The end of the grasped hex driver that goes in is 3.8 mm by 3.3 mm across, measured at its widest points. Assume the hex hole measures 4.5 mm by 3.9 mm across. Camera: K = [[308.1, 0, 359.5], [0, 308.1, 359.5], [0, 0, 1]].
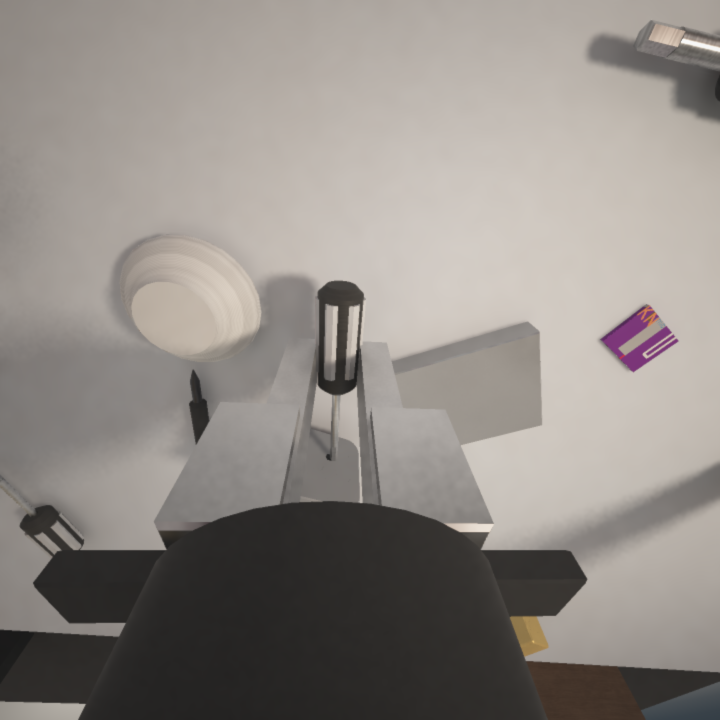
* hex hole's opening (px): (329, 457)

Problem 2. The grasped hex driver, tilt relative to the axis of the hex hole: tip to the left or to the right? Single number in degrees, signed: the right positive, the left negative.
18.8

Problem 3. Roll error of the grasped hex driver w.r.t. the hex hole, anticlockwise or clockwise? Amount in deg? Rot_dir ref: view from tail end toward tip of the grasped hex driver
Can't tell exactly from this view: somewhere between 34.0° clockwise and 8.0° anticlockwise. A closer look or another angle would help.
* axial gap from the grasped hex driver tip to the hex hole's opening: 1 mm

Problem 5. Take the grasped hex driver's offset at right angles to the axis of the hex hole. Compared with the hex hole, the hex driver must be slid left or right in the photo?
Left

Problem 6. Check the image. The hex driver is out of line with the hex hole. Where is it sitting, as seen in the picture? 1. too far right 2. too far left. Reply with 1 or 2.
1
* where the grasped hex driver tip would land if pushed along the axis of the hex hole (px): (333, 459)
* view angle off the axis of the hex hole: 44.2°
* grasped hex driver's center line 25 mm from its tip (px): (335, 422)
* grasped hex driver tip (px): (333, 458)
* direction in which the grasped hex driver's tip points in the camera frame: [-0.07, 0.86, 0.51]
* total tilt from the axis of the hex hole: 19.8°
